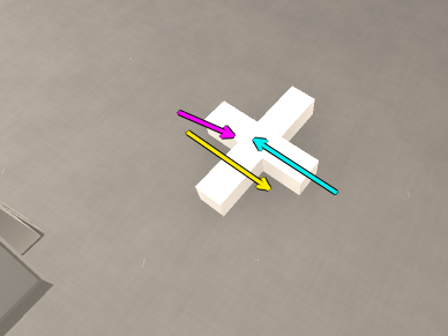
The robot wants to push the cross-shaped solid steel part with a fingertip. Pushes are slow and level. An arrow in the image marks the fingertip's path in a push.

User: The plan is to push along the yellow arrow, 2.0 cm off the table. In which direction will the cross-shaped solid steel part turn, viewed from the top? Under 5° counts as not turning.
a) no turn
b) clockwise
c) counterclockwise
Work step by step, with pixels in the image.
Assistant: The push goes from (188, 132) to (268, 188).
In the image, it goes mostly right.
The center of mass is at (260, 146).
The push's line passes below the center of mass.
Pushing right, below the center of mass, turns it counterclockwise.
Answer: c
